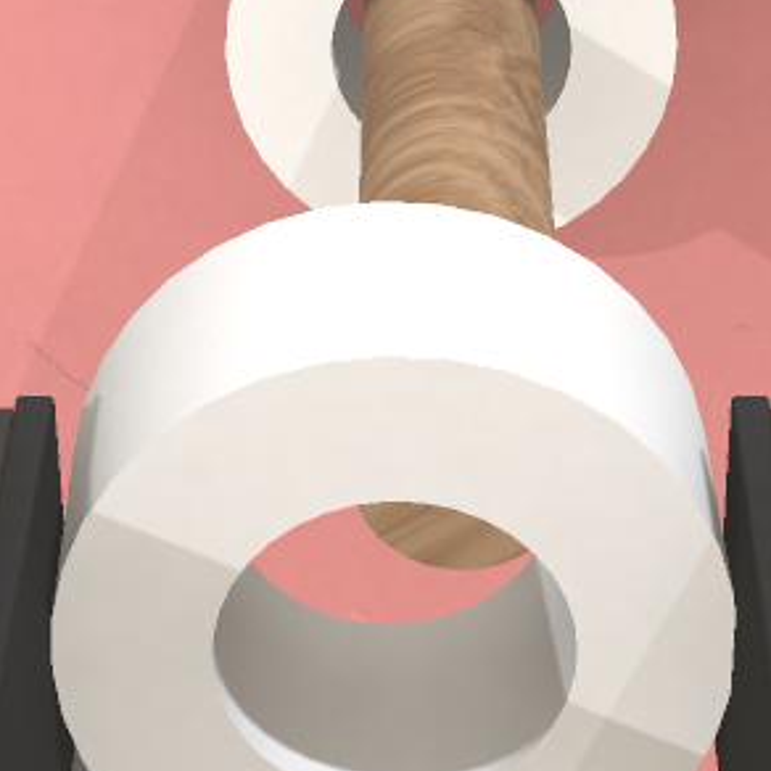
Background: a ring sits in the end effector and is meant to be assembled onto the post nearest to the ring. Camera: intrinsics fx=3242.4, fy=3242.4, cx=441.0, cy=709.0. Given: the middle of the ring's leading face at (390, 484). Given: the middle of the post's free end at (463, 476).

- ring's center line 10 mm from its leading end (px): (394, 626)
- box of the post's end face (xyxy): [352, 380, 573, 569]
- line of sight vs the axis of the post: 31°
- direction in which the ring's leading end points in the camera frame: [-0.03, -0.58, 0.81]
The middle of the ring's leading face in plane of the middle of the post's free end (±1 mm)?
no
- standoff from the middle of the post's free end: 12.9 mm
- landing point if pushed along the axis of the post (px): (392, 327)
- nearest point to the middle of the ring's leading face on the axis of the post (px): (467, 640)
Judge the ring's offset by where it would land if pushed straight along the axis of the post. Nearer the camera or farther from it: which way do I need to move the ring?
Farther from it.
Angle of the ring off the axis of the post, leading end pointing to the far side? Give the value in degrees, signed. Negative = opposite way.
0
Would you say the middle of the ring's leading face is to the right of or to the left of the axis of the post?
left
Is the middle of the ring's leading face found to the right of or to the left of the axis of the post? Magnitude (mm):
left, 3.0 mm
